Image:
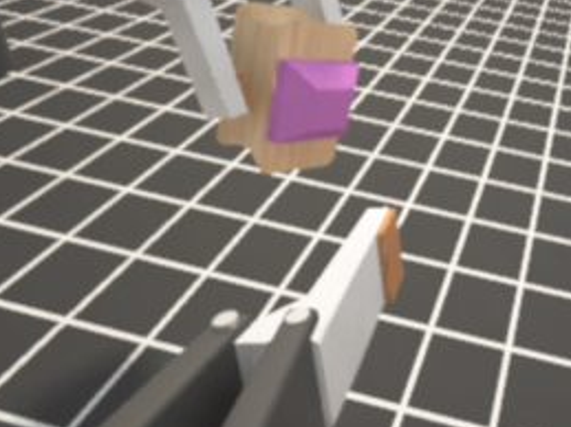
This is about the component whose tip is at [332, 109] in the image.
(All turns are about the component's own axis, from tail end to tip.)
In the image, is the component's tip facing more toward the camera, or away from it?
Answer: Toward
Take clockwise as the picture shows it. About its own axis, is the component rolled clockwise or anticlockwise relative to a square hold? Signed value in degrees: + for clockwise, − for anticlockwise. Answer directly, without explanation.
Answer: 17
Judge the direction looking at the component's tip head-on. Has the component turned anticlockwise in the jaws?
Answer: No
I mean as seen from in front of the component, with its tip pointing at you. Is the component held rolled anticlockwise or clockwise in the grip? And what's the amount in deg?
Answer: Clockwise, 17 degrees
